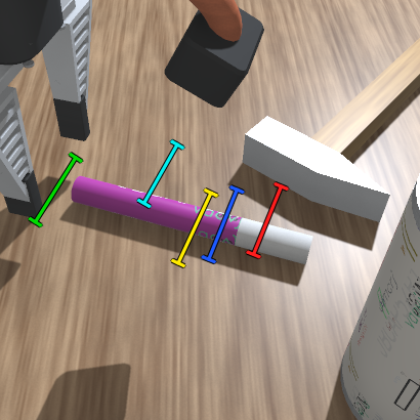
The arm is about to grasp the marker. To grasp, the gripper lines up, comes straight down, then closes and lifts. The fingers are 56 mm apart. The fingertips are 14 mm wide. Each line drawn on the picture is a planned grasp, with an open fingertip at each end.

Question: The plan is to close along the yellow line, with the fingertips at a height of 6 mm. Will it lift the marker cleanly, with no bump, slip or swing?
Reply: Yes.
